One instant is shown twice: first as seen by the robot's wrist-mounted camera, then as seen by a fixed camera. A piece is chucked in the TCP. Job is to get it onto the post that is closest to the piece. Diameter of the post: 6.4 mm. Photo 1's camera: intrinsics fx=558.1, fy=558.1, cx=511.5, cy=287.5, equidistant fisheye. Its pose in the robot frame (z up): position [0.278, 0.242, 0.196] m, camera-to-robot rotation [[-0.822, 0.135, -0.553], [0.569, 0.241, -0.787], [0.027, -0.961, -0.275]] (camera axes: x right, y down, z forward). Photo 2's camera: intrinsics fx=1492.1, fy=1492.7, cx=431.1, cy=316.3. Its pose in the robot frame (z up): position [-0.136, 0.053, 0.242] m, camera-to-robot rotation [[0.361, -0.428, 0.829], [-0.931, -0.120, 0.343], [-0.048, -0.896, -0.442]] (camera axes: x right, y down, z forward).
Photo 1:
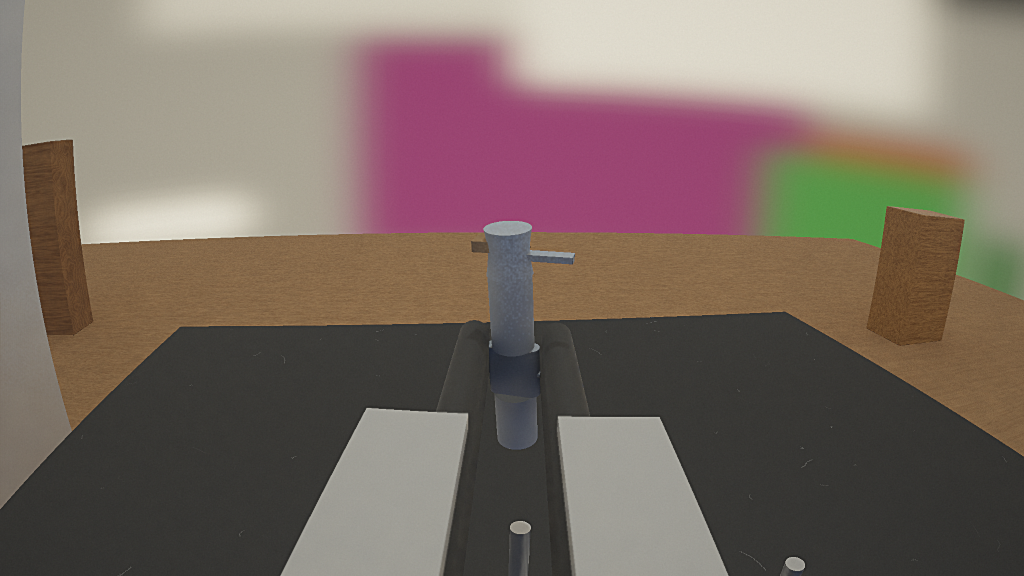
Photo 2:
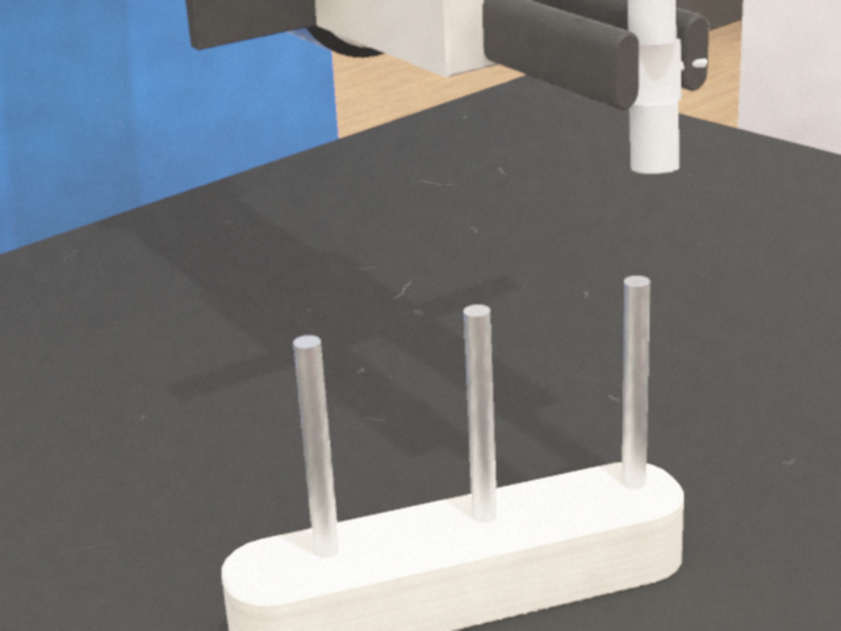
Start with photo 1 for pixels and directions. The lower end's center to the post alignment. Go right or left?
right
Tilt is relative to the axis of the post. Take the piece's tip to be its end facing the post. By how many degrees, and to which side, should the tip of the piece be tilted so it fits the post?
4° to the left
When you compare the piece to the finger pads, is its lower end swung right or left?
right
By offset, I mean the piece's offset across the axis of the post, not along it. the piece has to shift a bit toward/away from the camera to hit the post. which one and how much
toward, 4 mm
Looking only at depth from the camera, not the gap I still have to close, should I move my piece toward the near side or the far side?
Toward the near side.
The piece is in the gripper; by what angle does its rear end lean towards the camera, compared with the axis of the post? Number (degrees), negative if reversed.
+8
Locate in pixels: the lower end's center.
(517, 437)
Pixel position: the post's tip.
(520, 527)
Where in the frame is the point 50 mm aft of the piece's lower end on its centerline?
(509, 275)
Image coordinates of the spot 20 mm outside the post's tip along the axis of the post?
(522, 475)
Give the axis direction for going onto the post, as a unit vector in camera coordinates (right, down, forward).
[-0.03, 0.96, 0.27]
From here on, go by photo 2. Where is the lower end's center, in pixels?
(655, 168)
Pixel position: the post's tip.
(637, 281)
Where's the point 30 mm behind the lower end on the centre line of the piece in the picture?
(652, 43)
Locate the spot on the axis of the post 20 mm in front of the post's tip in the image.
(638, 207)
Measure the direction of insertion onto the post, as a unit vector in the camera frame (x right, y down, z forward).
[0.05, 0.90, 0.44]
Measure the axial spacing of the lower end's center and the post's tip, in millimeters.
31 mm
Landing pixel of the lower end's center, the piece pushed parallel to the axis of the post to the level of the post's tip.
(652, 284)
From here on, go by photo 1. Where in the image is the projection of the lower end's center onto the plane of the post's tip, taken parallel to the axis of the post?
(514, 519)
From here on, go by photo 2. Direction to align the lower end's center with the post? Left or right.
left
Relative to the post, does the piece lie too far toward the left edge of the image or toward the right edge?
It lies too far toward the right edge.
